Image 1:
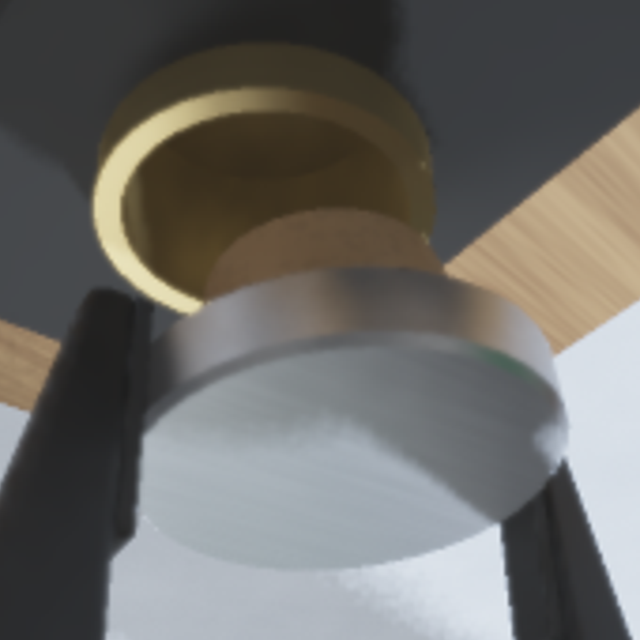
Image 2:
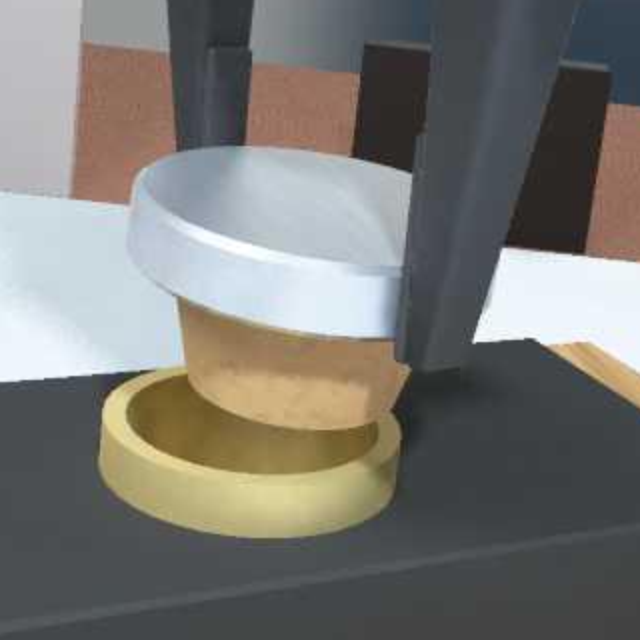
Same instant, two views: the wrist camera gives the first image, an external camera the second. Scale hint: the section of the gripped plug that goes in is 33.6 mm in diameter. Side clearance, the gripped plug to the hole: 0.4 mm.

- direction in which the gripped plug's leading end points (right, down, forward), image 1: [-0.08, -0.83, 0.55]
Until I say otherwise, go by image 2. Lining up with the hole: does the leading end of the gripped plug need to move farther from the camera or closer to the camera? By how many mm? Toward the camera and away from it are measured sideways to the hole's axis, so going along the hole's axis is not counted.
6 mm farther
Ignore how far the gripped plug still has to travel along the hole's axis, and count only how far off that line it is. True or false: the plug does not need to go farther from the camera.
False
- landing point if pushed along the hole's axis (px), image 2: [285, 439]
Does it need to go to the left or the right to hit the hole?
left
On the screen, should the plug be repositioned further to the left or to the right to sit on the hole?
It should be repositioned further to the left.
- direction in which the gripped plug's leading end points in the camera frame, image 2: [-0.16, 0.94, 0.29]
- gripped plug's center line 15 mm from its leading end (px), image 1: [337, 396]
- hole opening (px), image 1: [265, 221]
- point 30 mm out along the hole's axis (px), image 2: [274, 206]
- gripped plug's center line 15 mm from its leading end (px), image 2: [308, 275]
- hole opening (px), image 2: [253, 418]
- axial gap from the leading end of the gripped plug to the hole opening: 8 mm
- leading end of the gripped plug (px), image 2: [291, 382]
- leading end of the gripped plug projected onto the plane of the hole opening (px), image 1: [321, 238]
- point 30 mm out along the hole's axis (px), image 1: [268, 435]
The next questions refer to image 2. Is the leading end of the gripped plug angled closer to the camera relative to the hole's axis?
no
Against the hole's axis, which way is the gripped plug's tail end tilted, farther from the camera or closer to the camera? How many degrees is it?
2° closer
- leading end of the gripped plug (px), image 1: [324, 290]
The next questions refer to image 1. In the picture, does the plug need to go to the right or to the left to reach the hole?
It needs to go to the left.
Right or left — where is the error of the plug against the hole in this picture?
Right
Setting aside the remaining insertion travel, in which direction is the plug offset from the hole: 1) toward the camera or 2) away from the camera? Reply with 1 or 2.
2
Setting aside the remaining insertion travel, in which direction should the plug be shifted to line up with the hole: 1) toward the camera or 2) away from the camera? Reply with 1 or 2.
1
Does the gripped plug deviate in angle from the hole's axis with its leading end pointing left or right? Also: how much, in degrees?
3° left
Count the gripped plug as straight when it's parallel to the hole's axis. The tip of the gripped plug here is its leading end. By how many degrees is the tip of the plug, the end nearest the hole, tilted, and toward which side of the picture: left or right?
3° to the left
